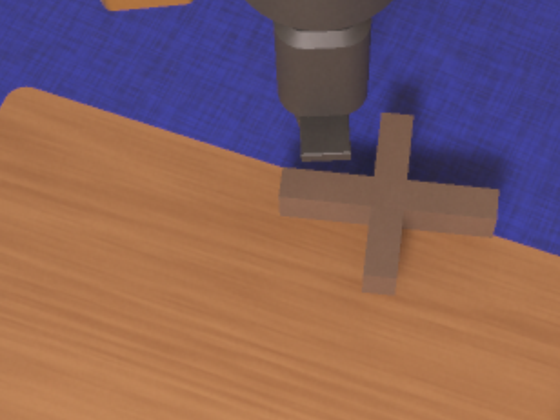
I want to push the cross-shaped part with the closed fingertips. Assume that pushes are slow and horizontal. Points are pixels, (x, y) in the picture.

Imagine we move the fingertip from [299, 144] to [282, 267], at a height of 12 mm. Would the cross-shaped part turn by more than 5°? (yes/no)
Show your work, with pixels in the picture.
In the picture, it goes mostly down.
The center of mass is at [388, 202].
The push's line passes left of the center of mass.
Pushing down, left of the center of mass, turns it counterclockwise.
Answer: yes
